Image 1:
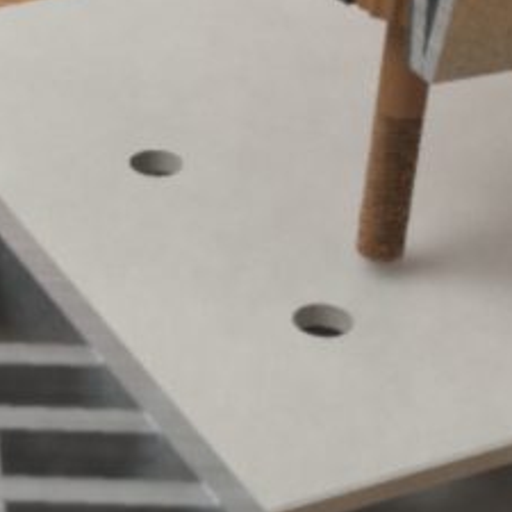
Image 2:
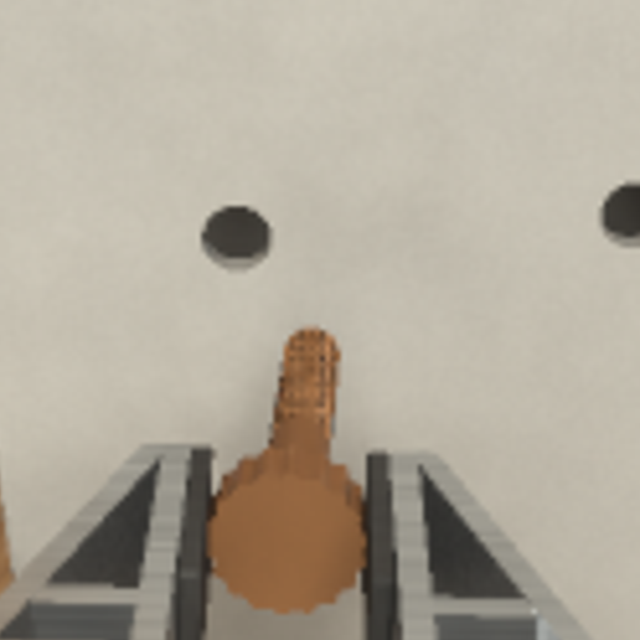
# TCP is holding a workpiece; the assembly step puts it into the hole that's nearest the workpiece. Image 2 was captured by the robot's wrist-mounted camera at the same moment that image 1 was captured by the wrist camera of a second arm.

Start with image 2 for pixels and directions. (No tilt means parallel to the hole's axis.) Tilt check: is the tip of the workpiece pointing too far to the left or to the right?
right
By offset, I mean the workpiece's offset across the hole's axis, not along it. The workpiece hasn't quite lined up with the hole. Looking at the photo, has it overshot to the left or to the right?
It has overshot to the right.
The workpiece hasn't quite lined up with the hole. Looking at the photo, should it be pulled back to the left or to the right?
It should be pulled back to the left.
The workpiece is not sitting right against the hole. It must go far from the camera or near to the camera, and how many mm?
Near to the camera, by 9 mm.
